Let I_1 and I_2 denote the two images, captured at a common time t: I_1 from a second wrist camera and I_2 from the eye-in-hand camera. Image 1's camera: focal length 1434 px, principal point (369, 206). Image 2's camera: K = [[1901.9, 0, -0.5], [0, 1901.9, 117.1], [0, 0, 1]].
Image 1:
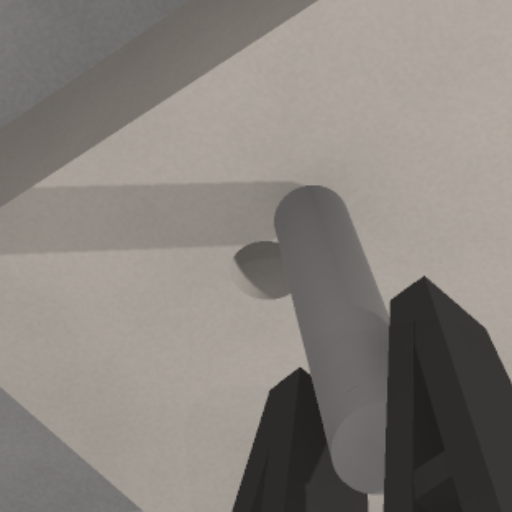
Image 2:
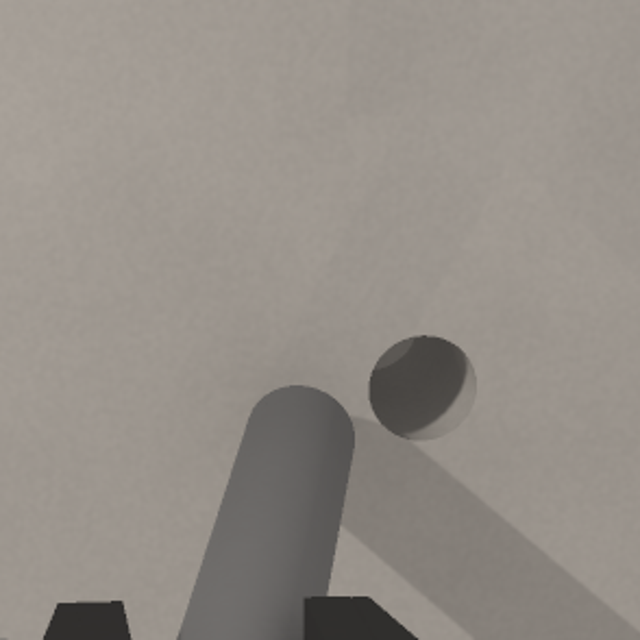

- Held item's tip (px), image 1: (311, 220)
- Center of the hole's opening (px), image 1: (266, 270)
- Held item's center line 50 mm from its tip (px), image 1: (369, 402)
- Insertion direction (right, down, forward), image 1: [-0.01, -0.57, 0.82]
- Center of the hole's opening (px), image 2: (422, 388)
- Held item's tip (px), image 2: (300, 435)
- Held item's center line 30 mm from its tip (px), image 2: (260, 592)
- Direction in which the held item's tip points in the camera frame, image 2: [0.25, -0.24, 0.94]
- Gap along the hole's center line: 3 mm
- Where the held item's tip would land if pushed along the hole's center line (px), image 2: (294, 425)
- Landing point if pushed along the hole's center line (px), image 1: (311, 207)

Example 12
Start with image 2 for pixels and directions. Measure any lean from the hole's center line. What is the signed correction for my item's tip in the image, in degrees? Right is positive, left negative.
-15°

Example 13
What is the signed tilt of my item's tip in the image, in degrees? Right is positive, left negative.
15°

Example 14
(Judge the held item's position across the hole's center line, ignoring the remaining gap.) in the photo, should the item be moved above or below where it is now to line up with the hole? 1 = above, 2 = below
1

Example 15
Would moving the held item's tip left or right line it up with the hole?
Right

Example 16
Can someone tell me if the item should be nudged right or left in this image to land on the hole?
It should be nudged right.

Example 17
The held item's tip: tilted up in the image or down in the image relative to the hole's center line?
Up

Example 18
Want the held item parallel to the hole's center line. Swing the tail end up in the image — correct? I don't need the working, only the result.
Yes
